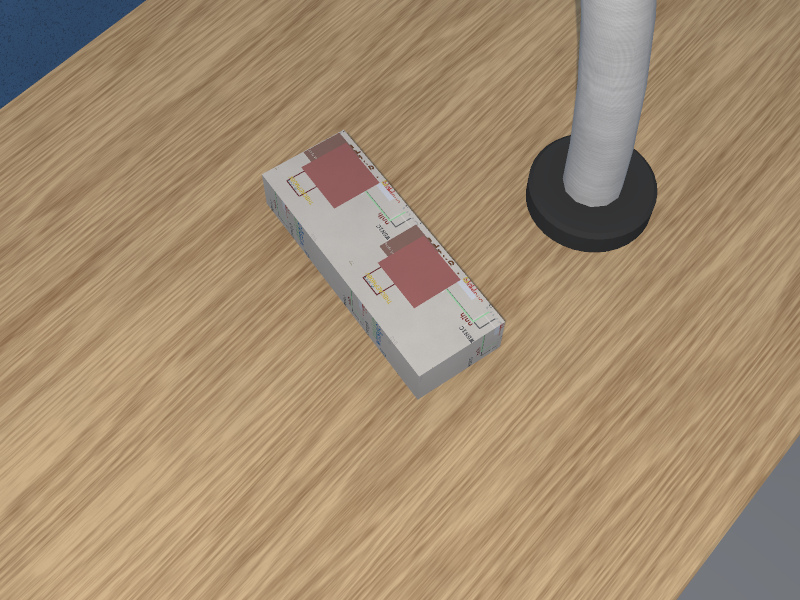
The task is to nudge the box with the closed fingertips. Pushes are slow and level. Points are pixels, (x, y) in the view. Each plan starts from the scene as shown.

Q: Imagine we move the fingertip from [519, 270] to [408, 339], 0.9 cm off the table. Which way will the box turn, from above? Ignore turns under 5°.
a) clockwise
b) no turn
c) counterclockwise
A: a

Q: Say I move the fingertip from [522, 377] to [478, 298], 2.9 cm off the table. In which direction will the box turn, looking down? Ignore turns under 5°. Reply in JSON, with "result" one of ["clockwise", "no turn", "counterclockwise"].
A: {"result": "counterclockwise"}

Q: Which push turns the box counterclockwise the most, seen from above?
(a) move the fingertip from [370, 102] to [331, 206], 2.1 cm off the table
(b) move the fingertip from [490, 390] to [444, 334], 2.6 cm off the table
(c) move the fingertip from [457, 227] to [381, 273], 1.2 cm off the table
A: (a)

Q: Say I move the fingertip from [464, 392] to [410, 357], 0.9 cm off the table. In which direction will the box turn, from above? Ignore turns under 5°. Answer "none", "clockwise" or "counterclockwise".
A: clockwise

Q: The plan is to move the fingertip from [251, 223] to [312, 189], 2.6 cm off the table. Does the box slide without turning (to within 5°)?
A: No.

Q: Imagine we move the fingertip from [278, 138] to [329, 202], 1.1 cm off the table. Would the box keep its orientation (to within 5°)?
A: Yes

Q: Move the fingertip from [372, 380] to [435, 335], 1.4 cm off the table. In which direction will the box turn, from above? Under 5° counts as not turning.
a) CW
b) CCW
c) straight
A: b

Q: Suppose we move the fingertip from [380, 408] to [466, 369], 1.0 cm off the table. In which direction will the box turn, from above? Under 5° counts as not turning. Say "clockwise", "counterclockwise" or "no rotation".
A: counterclockwise
